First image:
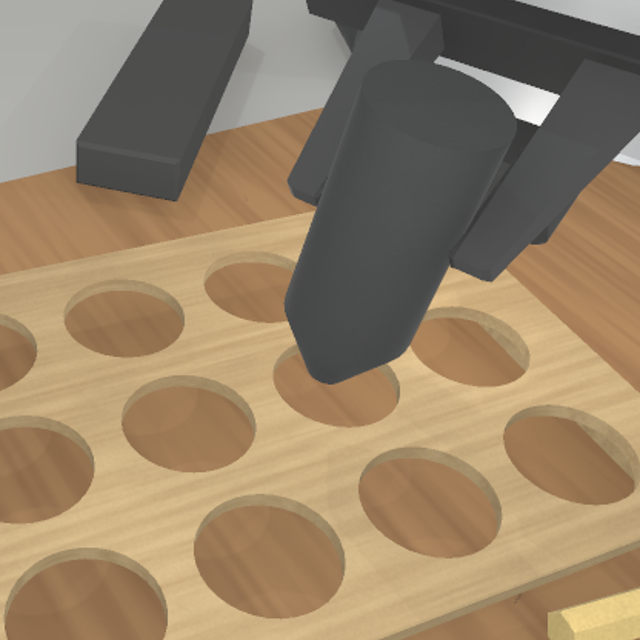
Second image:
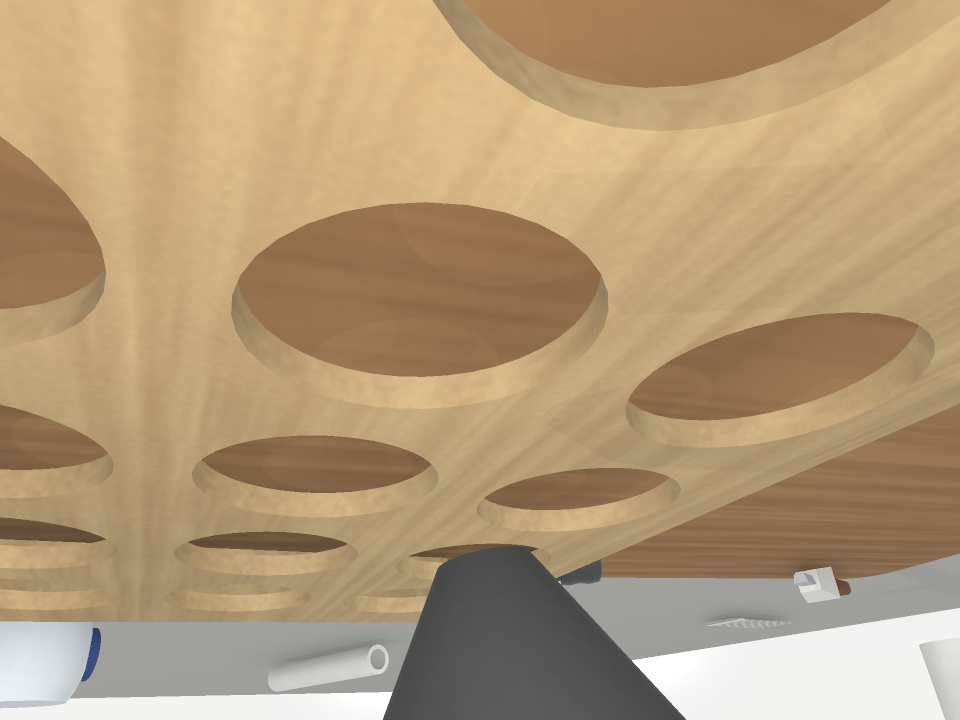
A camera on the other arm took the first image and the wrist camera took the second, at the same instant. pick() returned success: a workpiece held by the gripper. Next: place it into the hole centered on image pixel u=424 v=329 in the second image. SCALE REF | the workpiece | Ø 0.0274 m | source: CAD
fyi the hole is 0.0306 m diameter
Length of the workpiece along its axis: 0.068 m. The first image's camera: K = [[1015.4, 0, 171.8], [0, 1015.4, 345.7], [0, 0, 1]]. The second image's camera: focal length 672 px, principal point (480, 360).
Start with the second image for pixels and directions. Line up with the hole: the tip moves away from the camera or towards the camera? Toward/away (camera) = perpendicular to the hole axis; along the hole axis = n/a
Towards
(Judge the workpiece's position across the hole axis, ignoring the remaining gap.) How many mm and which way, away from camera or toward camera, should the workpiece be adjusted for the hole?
14.7 mm toward the camera.
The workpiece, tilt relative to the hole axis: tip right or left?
Left
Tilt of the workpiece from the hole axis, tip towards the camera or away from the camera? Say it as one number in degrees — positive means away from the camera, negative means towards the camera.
1
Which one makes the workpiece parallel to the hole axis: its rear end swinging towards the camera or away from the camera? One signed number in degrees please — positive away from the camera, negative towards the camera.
1
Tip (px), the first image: (325, 369)
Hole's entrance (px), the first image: (336, 381)
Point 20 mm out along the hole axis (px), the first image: (351, 317)
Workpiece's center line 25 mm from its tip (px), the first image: (361, 286)
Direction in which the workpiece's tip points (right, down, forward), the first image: [-0.18, 0.68, 0.71]
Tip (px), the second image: (483, 561)
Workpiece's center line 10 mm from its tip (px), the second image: (507, 680)
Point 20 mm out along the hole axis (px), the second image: (431, 575)
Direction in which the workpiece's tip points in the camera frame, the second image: [-0.20, -0.85, 0.50]
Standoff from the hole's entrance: 16.0 mm
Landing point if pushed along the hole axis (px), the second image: (473, 403)
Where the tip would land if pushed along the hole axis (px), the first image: (313, 420)
